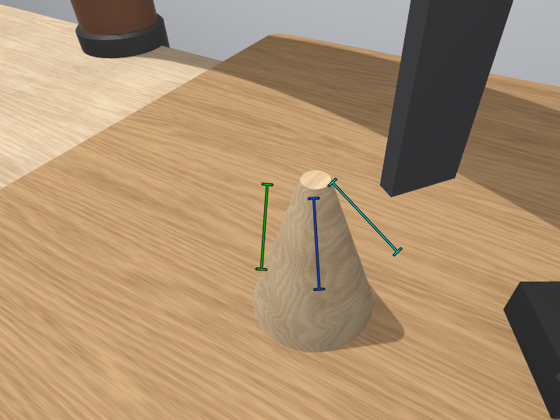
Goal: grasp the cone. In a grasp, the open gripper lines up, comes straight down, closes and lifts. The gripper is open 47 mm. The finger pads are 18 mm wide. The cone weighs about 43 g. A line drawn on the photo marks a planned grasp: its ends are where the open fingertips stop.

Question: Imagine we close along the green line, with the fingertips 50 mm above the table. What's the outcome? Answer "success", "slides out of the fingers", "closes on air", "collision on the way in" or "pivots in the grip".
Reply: slides out of the fingers
